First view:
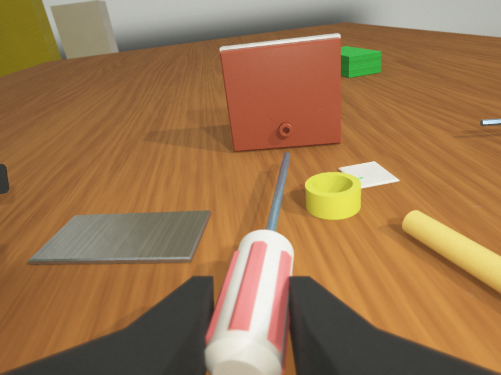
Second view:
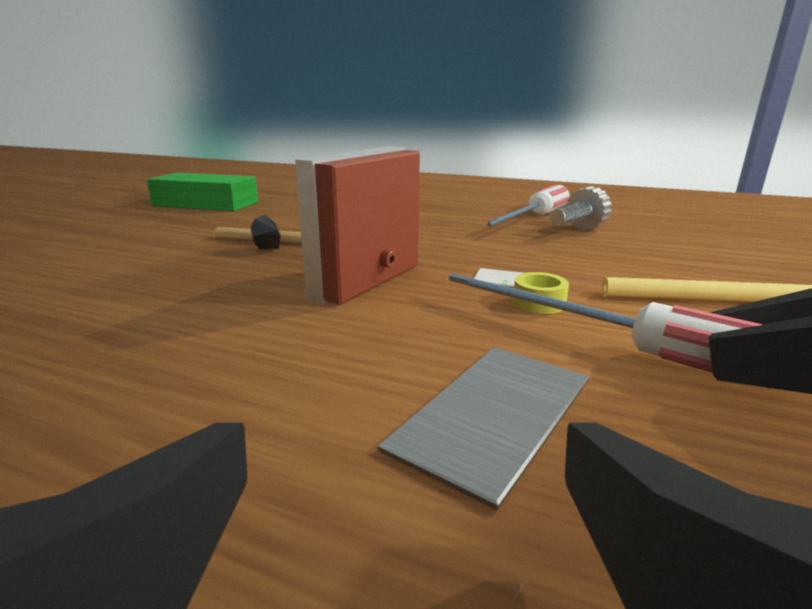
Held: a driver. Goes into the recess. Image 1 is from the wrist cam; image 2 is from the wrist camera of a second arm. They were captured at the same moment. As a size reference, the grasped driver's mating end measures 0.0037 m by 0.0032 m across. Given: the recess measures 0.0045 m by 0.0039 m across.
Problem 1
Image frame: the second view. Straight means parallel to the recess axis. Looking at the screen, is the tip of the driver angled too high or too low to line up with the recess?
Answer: Too high
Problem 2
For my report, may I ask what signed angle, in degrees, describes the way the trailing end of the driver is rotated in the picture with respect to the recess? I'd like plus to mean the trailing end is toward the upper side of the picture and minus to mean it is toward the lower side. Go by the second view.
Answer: -2°
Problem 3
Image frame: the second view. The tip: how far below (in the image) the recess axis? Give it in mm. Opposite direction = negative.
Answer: 2.3
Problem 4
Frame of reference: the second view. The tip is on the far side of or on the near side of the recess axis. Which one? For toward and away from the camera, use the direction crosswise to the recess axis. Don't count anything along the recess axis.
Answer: Far side
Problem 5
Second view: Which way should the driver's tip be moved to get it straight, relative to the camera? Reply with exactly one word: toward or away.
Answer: toward
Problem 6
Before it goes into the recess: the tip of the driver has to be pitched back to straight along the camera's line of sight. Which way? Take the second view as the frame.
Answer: Toward the lens
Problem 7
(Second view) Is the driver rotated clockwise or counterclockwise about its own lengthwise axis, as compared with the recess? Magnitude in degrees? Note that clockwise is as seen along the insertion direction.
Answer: Hard to tell from this view: somewhere between 34 degrees clockwise and 3 degrees counterclockwise. I'd look again from closer, or from another side.
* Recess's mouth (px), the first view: [285, 130]
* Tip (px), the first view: [287, 155]
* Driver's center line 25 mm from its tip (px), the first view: [282, 176]
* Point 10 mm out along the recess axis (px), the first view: [286, 136]
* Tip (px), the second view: [450, 277]
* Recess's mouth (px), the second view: [392, 259]
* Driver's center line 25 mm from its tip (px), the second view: [501, 289]
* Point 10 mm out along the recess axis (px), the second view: [409, 263]
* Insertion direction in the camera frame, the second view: [-0.84, -0.22, 0.50]
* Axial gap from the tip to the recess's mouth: 31.7 mm
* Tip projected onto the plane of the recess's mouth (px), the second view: [392, 264]
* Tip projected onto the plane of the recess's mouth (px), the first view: [286, 134]
